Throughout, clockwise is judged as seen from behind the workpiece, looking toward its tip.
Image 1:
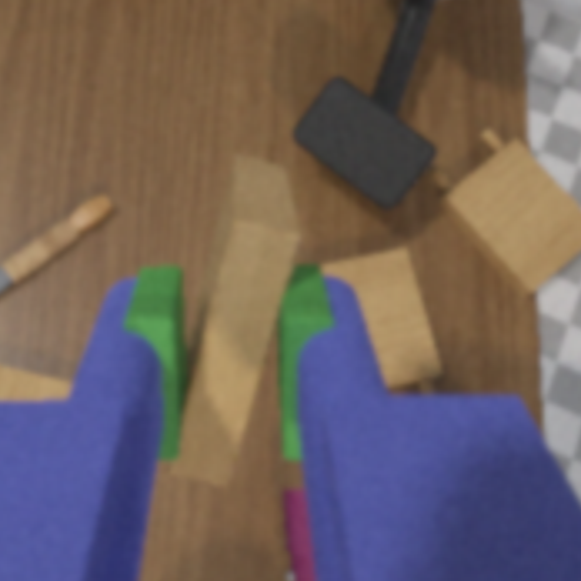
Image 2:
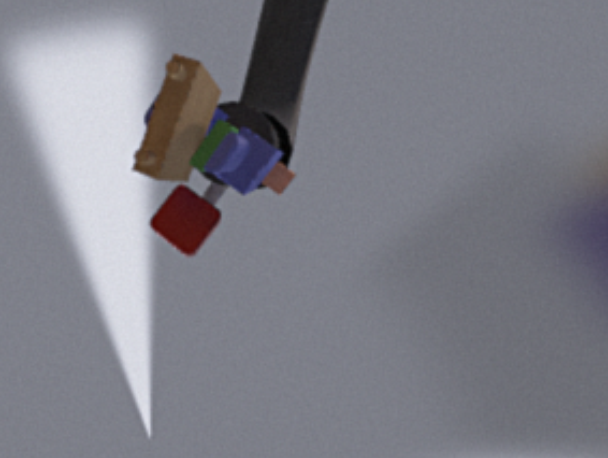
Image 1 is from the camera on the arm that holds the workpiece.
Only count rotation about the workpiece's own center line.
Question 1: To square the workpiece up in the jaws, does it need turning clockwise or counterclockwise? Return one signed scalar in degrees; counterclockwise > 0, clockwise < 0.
+15

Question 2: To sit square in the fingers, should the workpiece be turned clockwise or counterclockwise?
counterclockwise
